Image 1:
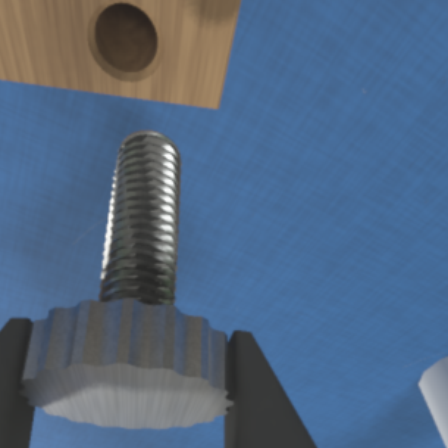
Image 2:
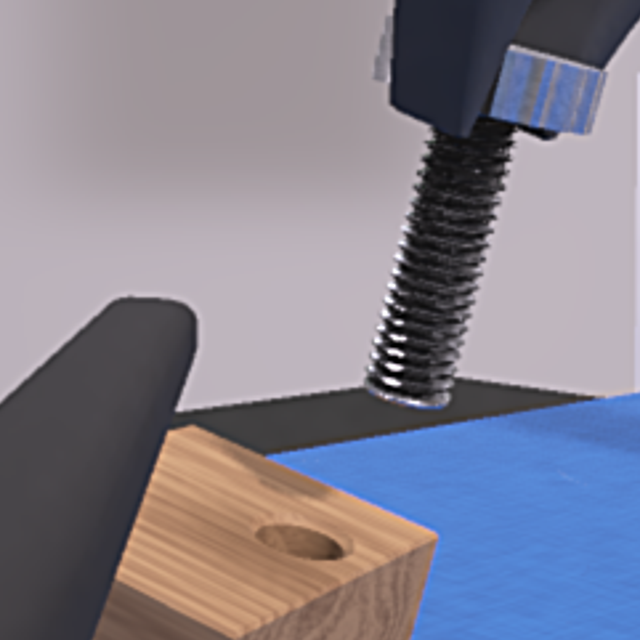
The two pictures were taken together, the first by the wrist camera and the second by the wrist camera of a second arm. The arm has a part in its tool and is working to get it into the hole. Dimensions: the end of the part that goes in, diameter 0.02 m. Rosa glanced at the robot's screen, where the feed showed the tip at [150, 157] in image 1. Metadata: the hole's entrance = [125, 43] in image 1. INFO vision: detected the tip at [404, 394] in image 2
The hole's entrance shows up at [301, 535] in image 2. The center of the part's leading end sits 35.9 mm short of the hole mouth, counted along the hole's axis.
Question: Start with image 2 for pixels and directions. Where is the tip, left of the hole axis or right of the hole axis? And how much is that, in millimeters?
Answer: 14.2 mm right
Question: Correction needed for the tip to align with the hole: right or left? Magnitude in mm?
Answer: 14.2 mm left
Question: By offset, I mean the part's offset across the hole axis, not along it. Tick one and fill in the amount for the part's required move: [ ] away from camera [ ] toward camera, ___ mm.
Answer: Toward camera, 4.6 mm
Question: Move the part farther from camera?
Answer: No
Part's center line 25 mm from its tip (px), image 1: [144, 220]
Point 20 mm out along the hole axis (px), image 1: [120, 84]
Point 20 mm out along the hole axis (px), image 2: [323, 451]
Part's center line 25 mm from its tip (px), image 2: [433, 286]
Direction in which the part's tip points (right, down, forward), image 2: [-0.25, 0.95, 0.18]
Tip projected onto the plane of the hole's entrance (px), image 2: [365, 543]
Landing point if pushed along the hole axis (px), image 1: [156, 82]
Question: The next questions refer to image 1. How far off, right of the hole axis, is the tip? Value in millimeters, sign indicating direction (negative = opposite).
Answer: 11.3
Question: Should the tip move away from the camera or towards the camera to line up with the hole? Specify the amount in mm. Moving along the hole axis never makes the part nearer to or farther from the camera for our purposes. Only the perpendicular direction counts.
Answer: 9.7 mm towards
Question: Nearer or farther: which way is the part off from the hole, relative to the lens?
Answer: Farther
